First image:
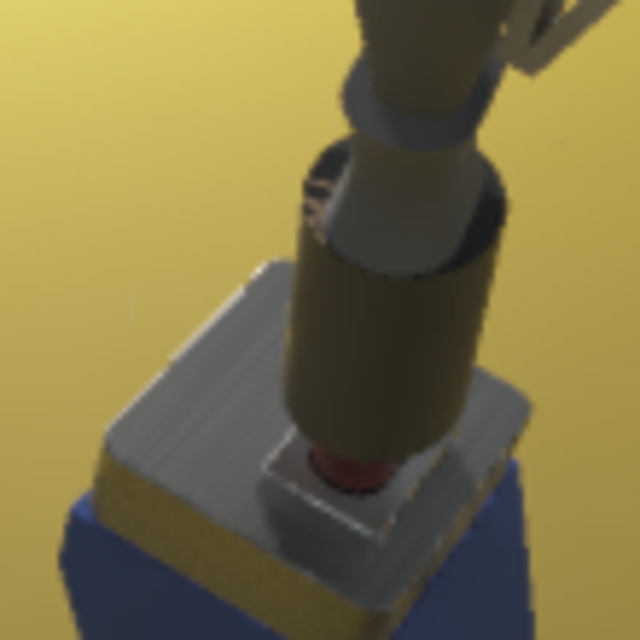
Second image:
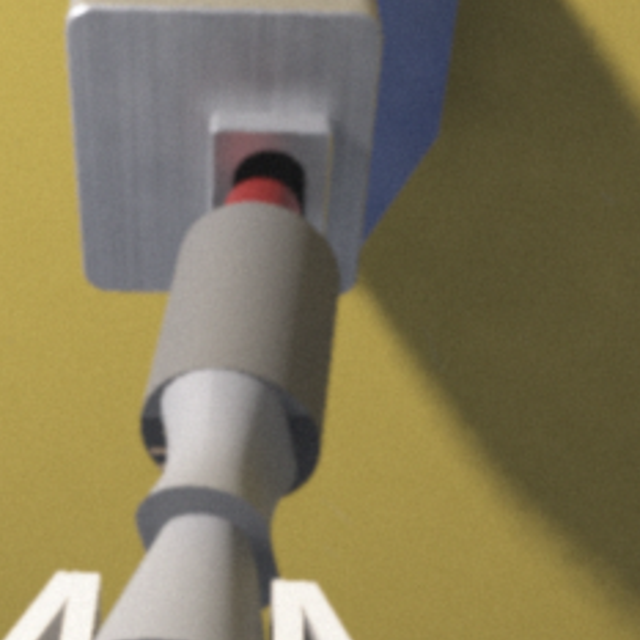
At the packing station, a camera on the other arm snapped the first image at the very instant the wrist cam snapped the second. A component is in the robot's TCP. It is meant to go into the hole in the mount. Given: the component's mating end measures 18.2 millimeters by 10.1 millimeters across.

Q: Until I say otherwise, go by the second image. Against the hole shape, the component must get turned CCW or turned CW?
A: CW

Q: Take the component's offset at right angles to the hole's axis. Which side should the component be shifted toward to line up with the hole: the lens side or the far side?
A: the lens side

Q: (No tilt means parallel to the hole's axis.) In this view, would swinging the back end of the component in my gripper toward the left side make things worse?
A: Yes

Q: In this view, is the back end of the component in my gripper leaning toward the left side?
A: Yes

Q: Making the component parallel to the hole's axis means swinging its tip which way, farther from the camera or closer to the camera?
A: farther

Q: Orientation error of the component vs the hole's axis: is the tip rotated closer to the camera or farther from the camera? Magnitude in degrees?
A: closer, 5.3°

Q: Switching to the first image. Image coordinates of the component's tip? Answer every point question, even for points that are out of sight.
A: (366, 436)

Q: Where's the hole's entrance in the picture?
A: (366, 443)

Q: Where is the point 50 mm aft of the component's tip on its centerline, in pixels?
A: (418, 121)

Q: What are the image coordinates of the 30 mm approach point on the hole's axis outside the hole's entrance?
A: (433, 269)

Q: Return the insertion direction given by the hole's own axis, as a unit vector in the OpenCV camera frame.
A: [-0.24, 0.70, 0.67]

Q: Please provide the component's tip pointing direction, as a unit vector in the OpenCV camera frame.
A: [-0.10, 0.70, 0.71]

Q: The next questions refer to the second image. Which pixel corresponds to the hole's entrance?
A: (268, 207)

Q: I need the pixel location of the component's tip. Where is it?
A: (267, 229)

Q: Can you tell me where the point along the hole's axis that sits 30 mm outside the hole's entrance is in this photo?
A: (268, 343)

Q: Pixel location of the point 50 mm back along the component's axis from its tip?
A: (217, 510)

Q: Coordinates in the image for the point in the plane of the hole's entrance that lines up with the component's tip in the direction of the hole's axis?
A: (267, 217)

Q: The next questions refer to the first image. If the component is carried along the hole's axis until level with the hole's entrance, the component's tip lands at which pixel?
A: (360, 451)

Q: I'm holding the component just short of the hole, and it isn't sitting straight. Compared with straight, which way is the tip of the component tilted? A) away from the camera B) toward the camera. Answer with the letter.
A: A

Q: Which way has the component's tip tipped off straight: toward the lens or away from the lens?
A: Away from the lens, by 4.0°.
